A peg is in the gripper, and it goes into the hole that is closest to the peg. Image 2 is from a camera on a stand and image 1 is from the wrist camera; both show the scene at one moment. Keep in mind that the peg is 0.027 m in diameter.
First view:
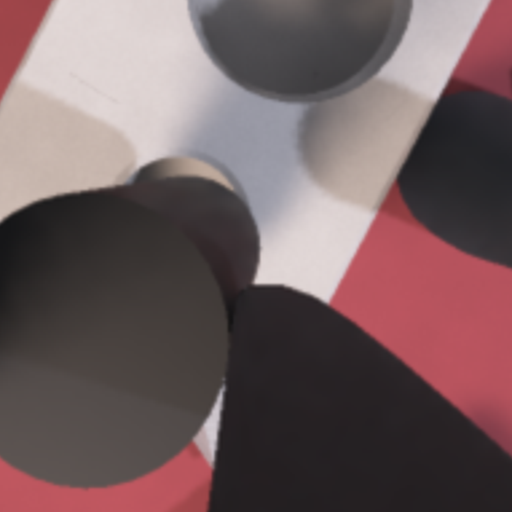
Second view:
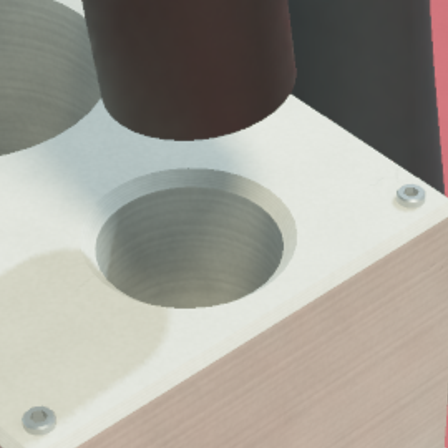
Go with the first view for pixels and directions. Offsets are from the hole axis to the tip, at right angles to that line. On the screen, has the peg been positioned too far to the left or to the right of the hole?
It has been positioned too far to the right.
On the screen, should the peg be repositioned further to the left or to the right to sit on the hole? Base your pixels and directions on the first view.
It should be repositioned further to the left.
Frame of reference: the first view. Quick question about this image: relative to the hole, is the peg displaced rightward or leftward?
It's displaced rightward.
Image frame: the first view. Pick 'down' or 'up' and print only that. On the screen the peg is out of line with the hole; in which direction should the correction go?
up
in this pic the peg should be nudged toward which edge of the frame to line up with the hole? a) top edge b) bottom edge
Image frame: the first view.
a
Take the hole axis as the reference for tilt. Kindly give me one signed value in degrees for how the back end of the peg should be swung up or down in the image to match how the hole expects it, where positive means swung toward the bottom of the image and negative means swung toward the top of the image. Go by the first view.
+6°
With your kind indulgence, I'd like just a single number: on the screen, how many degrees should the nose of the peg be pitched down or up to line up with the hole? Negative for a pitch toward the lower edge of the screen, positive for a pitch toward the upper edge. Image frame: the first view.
+6°
